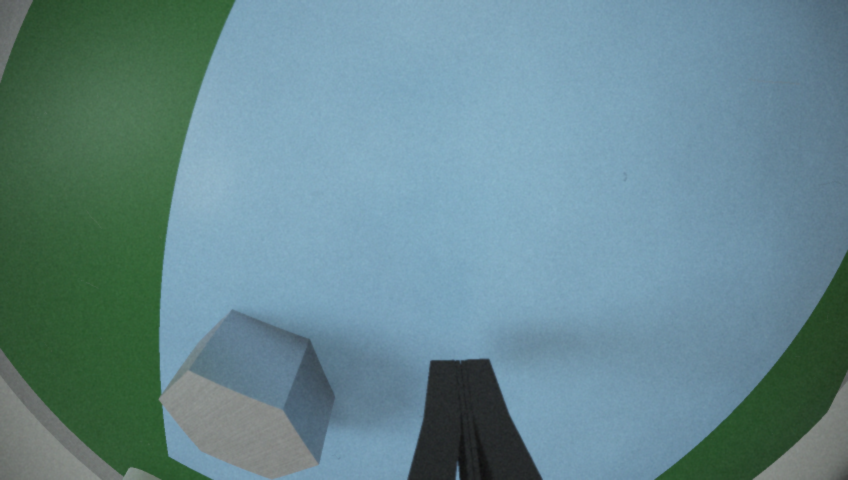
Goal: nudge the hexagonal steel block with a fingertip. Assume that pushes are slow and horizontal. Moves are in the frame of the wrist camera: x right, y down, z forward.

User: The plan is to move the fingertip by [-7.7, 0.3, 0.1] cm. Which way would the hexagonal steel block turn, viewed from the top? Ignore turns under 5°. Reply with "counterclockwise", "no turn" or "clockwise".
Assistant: counterclockwise

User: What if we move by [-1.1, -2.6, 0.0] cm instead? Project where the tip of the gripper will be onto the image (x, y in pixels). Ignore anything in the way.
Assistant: [423, 299]
